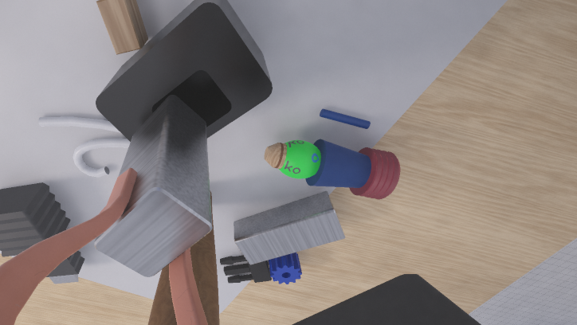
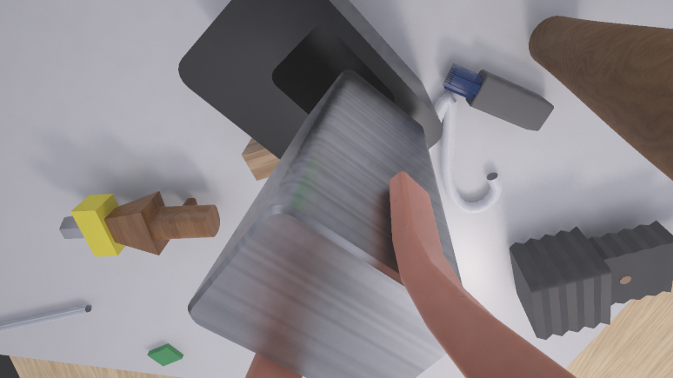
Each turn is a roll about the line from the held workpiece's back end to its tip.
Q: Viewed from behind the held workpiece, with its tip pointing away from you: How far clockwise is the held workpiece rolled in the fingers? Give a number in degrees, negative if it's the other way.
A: -6.4
